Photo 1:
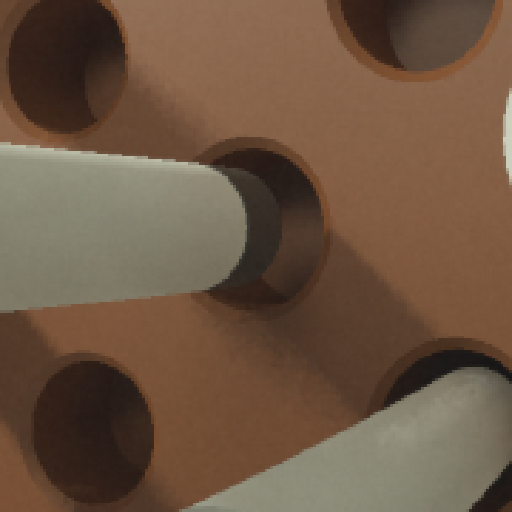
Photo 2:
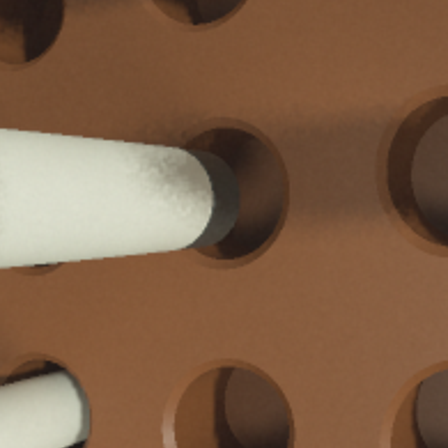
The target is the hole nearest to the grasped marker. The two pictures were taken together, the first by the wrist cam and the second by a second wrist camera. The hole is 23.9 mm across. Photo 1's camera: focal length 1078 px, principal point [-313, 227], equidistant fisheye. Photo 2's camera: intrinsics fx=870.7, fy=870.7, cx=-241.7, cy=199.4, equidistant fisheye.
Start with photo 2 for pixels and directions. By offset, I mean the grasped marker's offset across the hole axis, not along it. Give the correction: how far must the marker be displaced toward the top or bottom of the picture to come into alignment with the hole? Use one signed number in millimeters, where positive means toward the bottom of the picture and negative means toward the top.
-1.0 mm
